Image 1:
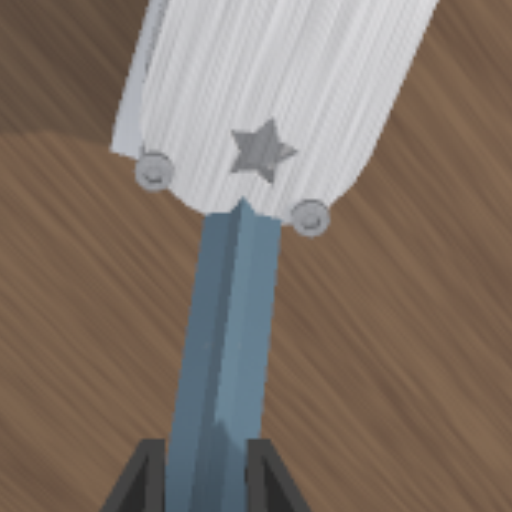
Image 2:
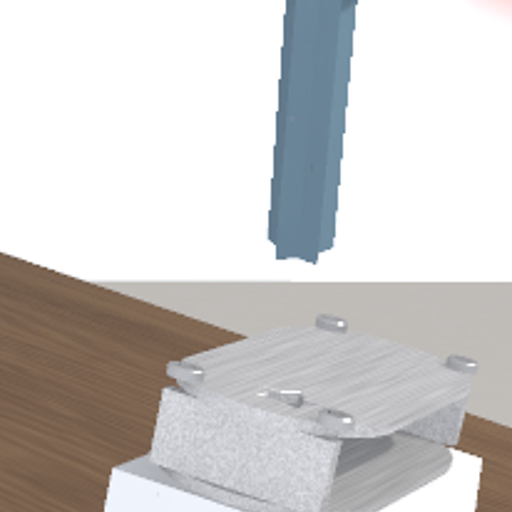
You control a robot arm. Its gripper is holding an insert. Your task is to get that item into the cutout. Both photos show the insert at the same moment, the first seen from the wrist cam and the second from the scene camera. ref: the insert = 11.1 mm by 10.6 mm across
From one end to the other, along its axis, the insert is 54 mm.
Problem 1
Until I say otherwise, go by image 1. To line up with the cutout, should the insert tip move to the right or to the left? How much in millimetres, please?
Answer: Right, 3.4 mm
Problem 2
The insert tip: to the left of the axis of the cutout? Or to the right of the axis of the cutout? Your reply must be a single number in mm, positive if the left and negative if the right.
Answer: 3.4
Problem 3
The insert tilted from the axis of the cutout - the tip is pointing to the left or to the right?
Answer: Right
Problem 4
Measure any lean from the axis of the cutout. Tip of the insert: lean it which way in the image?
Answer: Left
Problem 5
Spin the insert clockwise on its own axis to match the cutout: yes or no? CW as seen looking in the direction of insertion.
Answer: Yes
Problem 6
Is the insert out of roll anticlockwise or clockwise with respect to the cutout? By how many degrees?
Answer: Anticlockwise, 17.8°
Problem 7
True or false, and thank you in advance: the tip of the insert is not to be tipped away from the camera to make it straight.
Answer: False
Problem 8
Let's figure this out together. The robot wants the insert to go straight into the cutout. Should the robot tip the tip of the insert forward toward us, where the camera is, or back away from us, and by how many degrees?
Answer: Back away from us, 17.9 degrees.
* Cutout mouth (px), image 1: (260, 152)
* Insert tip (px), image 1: (243, 224)
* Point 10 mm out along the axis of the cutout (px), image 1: (262, 179)
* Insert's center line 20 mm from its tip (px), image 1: (229, 332)
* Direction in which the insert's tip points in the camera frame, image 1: [0.11, -0.82, 0.56]
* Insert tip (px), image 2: (299, 249)
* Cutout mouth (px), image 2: (287, 397)
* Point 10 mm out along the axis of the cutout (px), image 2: (300, 339)
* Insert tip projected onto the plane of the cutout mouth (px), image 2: (267, 392)
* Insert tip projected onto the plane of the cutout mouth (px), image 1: (239, 153)
